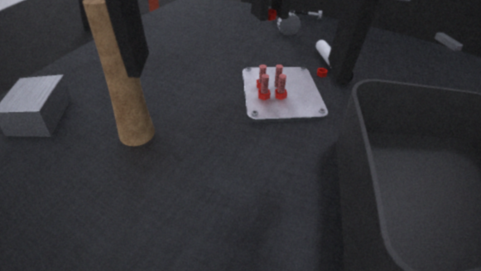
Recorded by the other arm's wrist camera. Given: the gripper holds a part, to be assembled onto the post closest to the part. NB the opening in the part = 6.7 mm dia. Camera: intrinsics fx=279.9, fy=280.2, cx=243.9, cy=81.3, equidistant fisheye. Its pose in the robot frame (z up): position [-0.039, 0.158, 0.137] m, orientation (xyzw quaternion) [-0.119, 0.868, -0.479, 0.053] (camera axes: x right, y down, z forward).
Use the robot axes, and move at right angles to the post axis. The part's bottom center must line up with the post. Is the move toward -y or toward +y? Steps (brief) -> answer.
Move to the right ≈ -2.0 mm, along [-0.99, -0.17, 0.00]
Move further from the camera ≈ 3.5 mm, along [0.17, -0.99, 0.00]
y: -2.0 × -0.17 + 3.5 × -0.99 = -3.1 mm
Answer: -y
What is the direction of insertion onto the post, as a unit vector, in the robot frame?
[0.00, 0.00, -1.00]
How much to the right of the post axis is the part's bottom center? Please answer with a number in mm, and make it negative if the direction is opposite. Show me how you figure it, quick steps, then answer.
Bottom at [268, 17], post at [263, 66]
Gap along the axis ≈ 44.0 mm
Pushed straight on, it lands at [265, 68]
Its miss has a component of 2.4 px to the right
Scale that way ≈ 1.21 px/mm
Offset = 2.4 / 1.21 = 2.0 mm
Answer: 2.0
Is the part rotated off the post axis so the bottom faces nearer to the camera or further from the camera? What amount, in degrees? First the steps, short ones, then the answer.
If it were straight, the part would be seen about 71° from end-on
It's seen about 61° from end-on
Its top leans 71 - 61 = 10° nearer to the camera, so its bottom points further from the camera
Answer: 10 deg further
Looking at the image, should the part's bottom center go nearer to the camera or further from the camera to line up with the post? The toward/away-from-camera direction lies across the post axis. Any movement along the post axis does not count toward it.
Further
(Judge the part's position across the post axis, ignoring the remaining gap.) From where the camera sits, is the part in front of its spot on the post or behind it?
in front
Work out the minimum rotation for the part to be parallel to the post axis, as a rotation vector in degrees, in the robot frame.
[10, 6, 0]
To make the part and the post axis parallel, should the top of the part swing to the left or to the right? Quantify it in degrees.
5 deg left
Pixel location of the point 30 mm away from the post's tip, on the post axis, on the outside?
[265, 32]
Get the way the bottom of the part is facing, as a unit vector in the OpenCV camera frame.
[-0.09, 0.72, 0.68]
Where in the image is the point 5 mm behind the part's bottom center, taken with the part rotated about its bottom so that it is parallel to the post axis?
[269, 11]
